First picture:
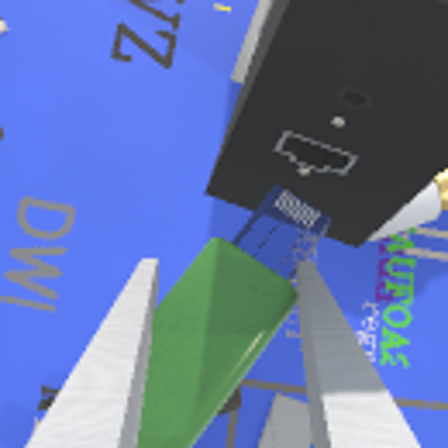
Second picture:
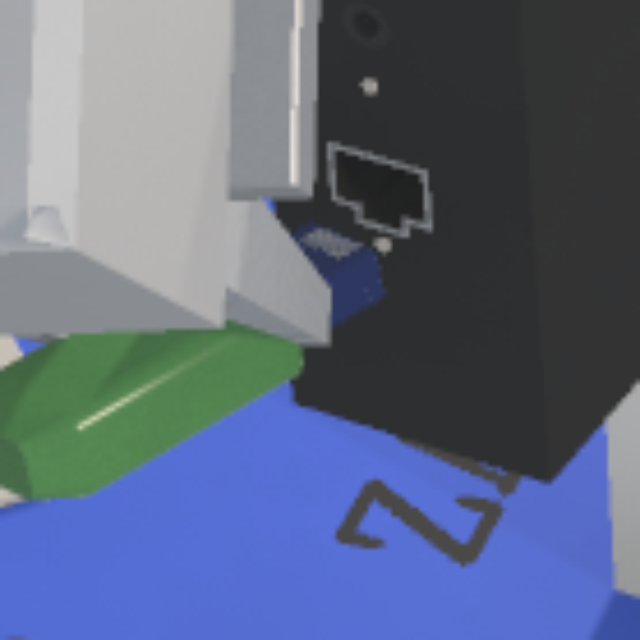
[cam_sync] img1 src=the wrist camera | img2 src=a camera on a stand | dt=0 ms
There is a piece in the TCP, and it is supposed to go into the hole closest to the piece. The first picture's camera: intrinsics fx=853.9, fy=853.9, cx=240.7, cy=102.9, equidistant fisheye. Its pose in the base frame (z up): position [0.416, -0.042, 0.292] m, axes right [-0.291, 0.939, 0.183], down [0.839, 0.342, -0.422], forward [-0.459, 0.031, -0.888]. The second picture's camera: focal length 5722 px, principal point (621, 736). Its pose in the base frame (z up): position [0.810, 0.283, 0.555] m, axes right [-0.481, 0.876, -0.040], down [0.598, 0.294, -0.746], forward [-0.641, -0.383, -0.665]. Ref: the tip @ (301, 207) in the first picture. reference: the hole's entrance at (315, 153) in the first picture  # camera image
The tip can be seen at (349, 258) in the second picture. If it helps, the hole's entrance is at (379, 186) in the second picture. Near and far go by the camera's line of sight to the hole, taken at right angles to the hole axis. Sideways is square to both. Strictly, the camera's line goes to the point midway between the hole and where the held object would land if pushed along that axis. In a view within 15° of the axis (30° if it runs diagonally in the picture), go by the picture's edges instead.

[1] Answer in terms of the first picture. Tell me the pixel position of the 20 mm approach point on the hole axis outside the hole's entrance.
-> (285, 254)
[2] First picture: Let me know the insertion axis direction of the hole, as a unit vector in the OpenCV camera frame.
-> [0.29, -0.84, 0.46]
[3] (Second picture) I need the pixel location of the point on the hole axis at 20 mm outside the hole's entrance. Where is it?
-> (292, 277)
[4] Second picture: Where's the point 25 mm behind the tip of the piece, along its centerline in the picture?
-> (186, 351)
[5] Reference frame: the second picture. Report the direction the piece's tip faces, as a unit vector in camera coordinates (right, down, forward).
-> [0.73, -0.48, 0.49]
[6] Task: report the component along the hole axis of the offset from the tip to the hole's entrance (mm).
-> 9.1
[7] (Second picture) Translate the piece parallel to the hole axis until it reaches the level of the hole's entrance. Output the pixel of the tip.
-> (389, 216)
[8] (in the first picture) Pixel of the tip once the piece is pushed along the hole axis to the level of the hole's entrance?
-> (314, 163)
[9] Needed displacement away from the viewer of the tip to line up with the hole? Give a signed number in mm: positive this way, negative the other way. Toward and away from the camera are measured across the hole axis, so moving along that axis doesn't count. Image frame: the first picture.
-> -4.4
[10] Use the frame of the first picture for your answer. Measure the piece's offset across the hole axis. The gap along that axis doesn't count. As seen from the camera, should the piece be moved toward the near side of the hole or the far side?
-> near
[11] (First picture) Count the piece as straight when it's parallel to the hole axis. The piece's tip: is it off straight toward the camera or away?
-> Away, by 3°.
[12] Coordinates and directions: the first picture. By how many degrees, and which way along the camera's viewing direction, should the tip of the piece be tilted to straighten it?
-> 3° toward the camera
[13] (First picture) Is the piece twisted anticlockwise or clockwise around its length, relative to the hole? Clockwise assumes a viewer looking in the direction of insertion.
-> anticlockwise
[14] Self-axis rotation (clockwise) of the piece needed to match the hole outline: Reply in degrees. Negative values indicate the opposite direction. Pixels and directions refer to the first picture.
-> 9
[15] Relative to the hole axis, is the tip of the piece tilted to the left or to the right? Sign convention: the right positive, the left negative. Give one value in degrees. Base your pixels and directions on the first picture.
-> 18
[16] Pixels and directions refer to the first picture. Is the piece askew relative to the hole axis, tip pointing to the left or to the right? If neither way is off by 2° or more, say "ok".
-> right
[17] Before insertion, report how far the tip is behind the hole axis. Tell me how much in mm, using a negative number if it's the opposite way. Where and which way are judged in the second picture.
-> 2.8
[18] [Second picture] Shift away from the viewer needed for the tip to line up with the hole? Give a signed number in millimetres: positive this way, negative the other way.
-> -2.8
